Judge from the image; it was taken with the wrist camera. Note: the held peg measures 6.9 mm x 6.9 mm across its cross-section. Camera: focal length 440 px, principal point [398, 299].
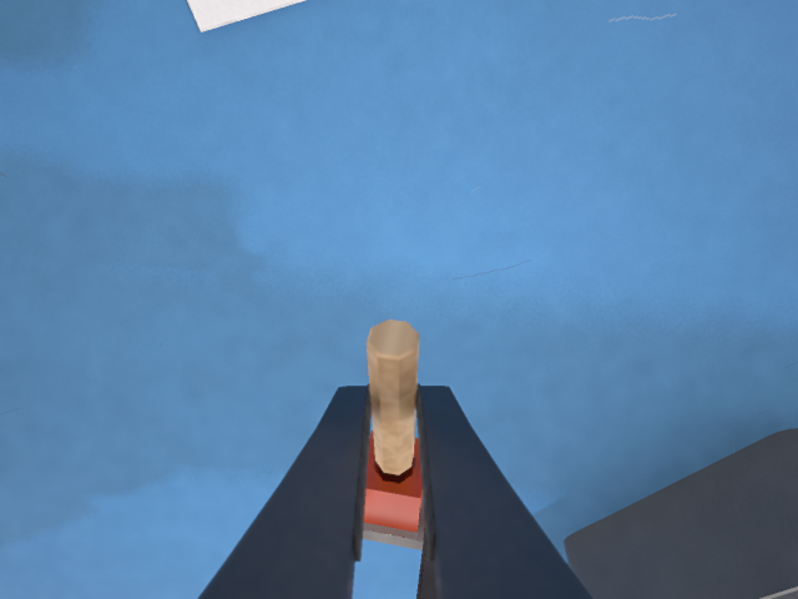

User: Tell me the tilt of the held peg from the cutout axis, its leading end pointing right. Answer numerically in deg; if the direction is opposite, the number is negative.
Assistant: 0
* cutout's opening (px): [394, 462]
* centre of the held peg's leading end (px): [394, 457]
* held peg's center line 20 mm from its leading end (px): [394, 398]
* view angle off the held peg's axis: 26°
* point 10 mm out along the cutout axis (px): [394, 436]
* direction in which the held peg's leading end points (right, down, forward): [0.00, 0.72, 0.70]
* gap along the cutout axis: 2.2 mm
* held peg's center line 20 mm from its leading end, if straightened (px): [394, 398]
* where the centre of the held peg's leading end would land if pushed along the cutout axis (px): [394, 462]
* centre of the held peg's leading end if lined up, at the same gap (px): [394, 457]
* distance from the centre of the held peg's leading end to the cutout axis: 0.0 mm
